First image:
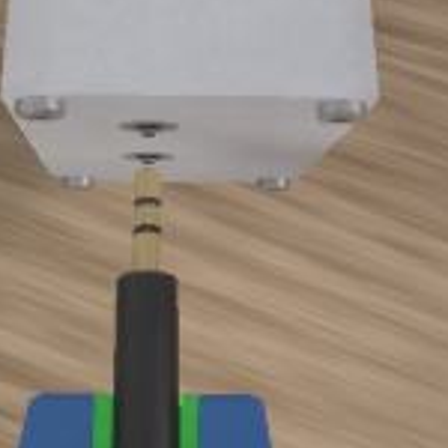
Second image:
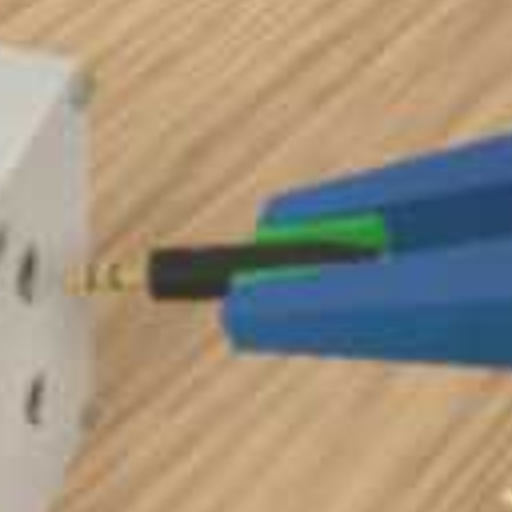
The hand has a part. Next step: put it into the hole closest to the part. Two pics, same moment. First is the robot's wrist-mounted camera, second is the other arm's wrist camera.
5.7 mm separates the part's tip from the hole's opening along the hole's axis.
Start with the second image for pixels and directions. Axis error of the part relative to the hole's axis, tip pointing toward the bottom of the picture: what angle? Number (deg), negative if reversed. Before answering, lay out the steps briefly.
Tip at [65, 279]
30 mm back along its center line: [269, 270]
If it were straight, that would be at [273, 322]
The difference has a component of 49.1 px toward the top of the picture
At about 7.56 px/mm, that's 49.1 / 7.56 = 6.5 mm
Its rear end leans asin(6.5 / 30) = 13° that way, so its tip points toward the bottom of the picture
Final answer: 13
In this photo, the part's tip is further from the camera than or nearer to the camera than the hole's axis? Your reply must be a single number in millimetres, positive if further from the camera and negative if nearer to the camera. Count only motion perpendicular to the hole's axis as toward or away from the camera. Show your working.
The second image: tip at [65, 279], hole at [27, 270]
The first image: tip at [148, 171], hole at [148, 126]
Let g be the gap along the axis, d the offset away from the second image's camera, and s the offset downward in the second image
s ≈ 0.0 mm
In the second image it looks 5.5 mm out along the axis: 0.96 g + 0.29 d = 5.5
In the first image it looks 0.0 mm across the axis (right is positive): 0.74 d - 0.67 s = 0.0
Solving: g = 5.7 mm, d = 0.0 mm
Final answer: 0.0
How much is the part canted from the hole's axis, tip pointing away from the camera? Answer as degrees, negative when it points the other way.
11
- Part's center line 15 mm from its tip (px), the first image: [147, 289]
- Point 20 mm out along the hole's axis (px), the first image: [146, 290]
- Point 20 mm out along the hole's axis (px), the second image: [162, 299]
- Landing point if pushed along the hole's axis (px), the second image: [27, 271]
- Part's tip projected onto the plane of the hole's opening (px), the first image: [148, 126]
